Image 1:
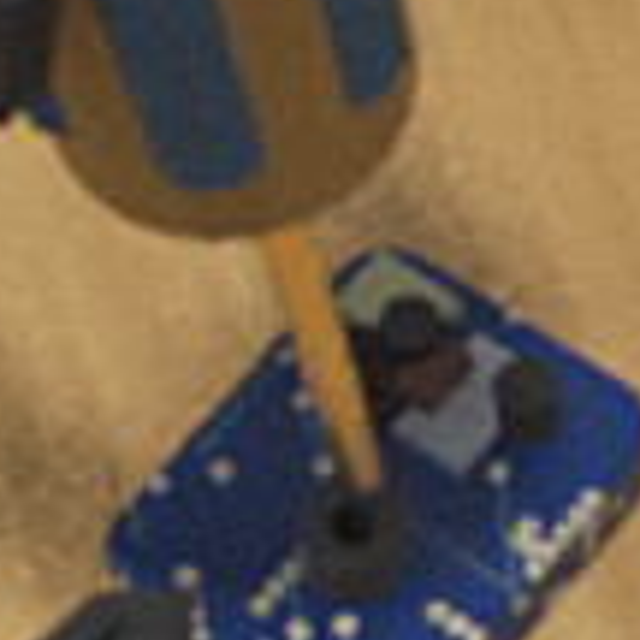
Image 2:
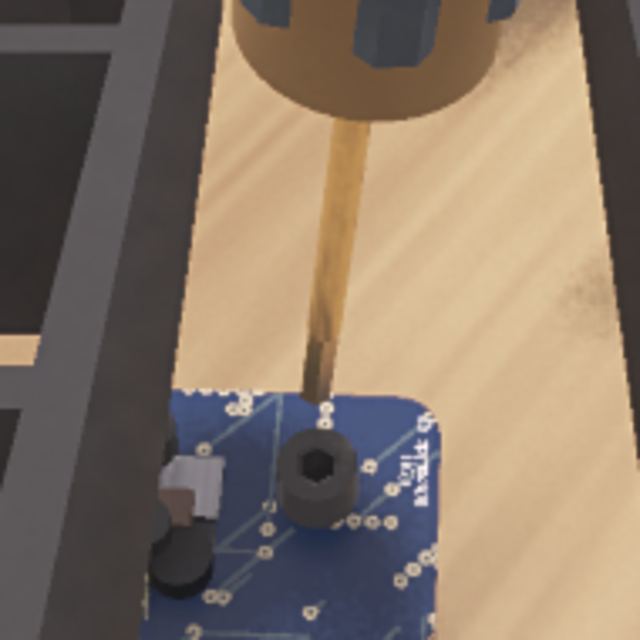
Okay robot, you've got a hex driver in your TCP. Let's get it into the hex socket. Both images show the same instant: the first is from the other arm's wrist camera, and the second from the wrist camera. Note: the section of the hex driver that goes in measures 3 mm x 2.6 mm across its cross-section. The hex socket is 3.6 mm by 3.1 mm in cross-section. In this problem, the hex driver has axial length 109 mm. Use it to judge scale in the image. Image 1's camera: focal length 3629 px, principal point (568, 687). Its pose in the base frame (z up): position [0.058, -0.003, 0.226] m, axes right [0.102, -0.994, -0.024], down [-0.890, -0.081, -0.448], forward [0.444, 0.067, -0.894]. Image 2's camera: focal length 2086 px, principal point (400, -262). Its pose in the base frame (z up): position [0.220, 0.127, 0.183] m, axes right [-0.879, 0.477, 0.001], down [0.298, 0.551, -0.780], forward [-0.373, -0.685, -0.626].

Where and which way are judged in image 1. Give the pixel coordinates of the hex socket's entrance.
(350, 523)
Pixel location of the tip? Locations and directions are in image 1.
(362, 473)
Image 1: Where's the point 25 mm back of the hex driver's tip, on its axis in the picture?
(303, 291)
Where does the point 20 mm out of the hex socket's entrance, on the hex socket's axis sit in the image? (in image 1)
(325, 366)
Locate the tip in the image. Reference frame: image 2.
(315, 392)
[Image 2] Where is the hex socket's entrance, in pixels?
(316, 463)
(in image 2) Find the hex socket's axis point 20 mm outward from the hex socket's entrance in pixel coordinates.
(311, 332)
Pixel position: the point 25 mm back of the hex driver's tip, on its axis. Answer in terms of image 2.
(338, 219)
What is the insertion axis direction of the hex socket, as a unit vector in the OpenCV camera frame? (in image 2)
[0.00, 0.78, 0.63]
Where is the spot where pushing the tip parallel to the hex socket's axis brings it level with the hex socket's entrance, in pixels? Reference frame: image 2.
(317, 446)
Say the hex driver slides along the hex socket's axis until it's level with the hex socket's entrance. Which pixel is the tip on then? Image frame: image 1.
(372, 535)
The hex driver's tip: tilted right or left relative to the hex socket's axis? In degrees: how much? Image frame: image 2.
5.8 degrees left
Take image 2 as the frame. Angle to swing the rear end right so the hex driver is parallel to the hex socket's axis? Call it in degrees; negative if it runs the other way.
-5.8
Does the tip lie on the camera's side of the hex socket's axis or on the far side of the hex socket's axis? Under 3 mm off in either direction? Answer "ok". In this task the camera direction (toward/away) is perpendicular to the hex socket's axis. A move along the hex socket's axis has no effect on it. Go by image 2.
ok
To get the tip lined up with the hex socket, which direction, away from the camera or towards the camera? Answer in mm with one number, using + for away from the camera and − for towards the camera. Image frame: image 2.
-1.8
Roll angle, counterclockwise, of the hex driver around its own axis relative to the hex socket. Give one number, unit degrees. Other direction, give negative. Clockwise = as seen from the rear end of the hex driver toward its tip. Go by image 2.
2.4
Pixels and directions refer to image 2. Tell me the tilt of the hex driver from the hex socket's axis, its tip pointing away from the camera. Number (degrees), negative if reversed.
0.9
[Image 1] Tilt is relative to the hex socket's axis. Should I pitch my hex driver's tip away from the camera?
No.
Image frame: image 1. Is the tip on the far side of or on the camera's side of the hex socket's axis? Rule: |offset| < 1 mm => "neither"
Camera's side
